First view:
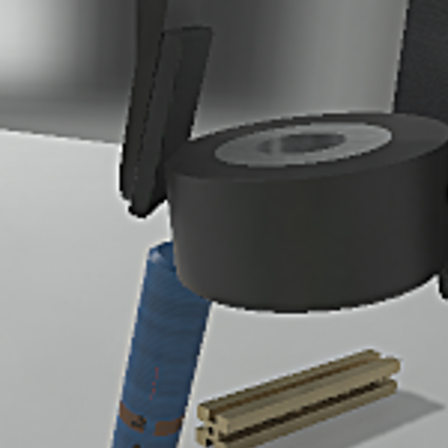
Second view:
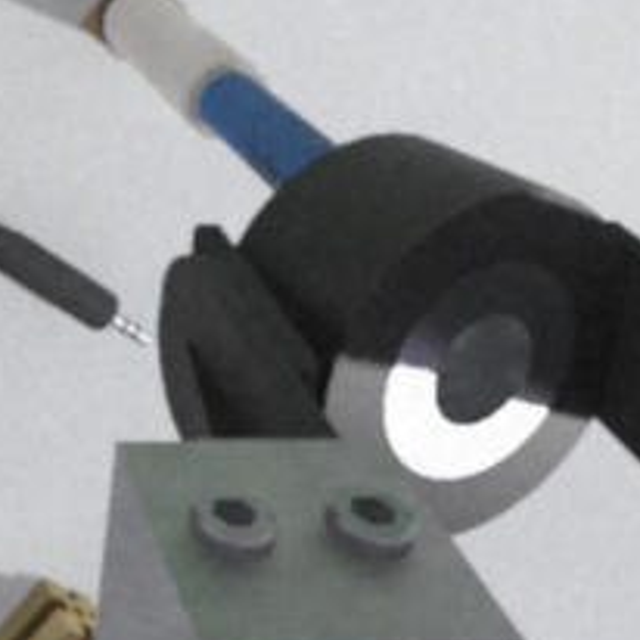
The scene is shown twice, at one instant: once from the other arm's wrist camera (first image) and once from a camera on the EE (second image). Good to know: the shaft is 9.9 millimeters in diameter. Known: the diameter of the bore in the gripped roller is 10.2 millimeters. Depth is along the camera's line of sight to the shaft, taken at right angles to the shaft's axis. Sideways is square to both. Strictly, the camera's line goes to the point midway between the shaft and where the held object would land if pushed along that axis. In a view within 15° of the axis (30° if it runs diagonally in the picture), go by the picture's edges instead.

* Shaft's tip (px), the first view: [185, 253]
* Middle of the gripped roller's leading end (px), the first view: [308, 262]
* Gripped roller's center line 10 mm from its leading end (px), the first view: [303, 182]
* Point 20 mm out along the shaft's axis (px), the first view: [217, 107]
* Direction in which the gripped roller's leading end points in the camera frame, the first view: [0.15, 0.92, 0.36]
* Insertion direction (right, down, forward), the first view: [-0.14, 0.88, 0.46]
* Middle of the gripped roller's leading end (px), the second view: [348, 291]
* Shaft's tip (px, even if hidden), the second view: [473, 317]
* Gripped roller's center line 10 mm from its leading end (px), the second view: [436, 344]
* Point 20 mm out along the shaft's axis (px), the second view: [609, 437]
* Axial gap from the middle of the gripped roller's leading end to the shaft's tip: 0.0057 m
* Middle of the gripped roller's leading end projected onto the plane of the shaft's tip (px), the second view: [321, 263]
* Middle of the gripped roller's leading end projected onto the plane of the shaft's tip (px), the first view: [296, 303]
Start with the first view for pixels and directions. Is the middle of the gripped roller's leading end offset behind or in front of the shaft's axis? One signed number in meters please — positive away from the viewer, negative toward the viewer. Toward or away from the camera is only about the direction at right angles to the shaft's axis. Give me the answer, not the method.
-0.0074
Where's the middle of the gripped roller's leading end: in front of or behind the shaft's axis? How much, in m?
0.0074 m in front
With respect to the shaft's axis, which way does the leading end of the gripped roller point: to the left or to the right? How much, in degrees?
18° right
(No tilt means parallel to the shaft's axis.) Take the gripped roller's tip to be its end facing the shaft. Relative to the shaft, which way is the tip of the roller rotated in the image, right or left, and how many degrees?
Right, 18 degrees
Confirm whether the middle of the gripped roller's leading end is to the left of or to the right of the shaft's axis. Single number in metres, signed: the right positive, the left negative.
+0.0152
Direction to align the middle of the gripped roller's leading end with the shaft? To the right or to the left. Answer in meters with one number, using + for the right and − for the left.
-0.0152
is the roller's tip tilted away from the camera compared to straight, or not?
no
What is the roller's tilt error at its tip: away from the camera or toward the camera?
The tip is off by 2° toward the camera.
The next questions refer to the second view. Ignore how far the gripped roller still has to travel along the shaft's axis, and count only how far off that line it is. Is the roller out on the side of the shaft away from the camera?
No
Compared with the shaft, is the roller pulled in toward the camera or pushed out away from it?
Pulled in
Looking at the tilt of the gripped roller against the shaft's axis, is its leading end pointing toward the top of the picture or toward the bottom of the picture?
Down
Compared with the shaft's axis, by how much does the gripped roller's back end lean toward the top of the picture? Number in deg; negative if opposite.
+12
